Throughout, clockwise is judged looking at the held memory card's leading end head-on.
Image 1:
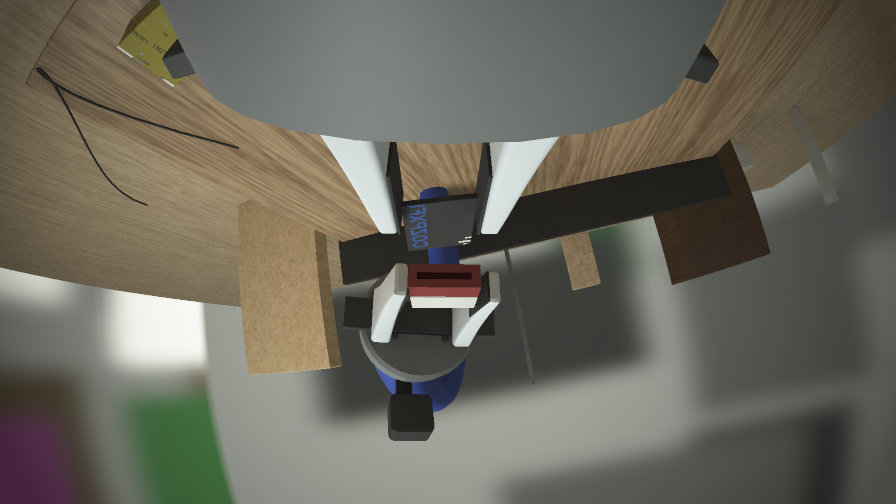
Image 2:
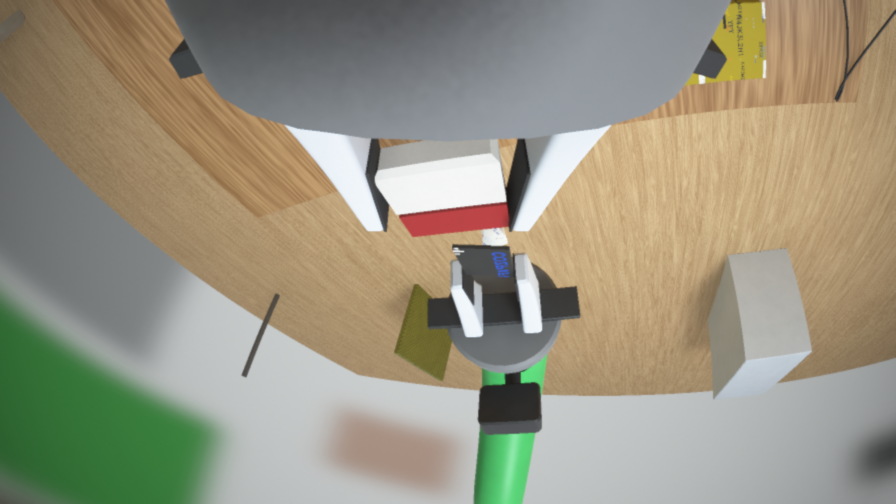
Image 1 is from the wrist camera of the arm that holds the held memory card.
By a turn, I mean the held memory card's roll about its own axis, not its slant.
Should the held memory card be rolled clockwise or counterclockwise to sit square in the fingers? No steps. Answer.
counterclockwise

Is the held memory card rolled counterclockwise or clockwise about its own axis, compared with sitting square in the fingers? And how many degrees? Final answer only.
clockwise, 8.3°

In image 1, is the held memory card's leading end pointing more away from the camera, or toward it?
away
